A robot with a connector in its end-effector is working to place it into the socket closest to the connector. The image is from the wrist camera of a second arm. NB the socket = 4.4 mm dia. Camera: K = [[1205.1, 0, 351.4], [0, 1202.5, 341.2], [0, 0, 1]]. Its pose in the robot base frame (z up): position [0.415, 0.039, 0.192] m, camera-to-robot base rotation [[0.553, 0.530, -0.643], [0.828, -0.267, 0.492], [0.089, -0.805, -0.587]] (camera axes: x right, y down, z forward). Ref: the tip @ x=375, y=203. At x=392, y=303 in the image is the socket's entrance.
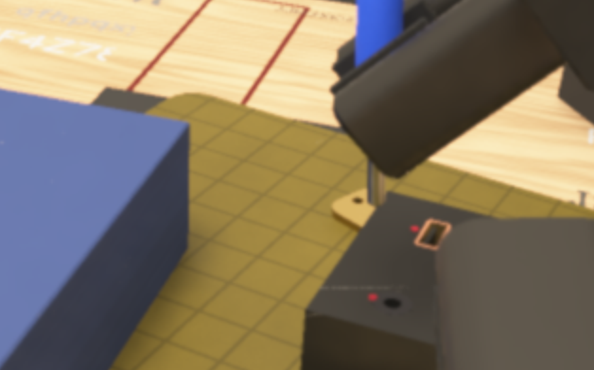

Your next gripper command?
Swing the connector's back end 5 degrees right, pivoting on its tip. Shift the connector 0.0067 m right and 0.0011 m to the far side. Then push it straight in.
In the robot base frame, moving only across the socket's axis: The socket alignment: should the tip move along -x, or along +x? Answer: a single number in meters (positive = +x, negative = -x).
0.0034
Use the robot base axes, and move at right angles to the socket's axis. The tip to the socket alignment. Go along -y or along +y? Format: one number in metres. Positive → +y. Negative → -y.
0.0059
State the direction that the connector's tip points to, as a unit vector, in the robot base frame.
[0.06, 0.06, -1.00]
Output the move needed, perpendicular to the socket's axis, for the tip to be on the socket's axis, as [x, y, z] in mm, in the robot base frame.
[3.4, 5.9, 0.0]
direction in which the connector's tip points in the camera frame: [-0.01, 0.82, 0.58]
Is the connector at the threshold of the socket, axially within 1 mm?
no
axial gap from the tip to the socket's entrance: 0.0269 m
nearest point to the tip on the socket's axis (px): x=405, y=204
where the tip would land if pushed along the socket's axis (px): x=364, y=302
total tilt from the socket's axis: 5 degrees
